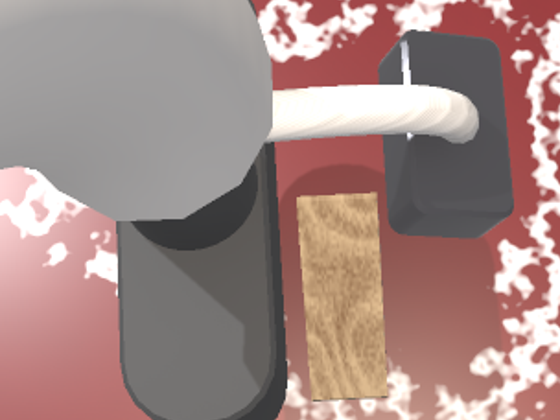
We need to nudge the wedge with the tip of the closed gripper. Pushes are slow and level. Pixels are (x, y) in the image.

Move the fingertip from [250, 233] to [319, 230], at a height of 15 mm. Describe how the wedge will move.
It slides, and turns clockwise by about 10° (seen from above).
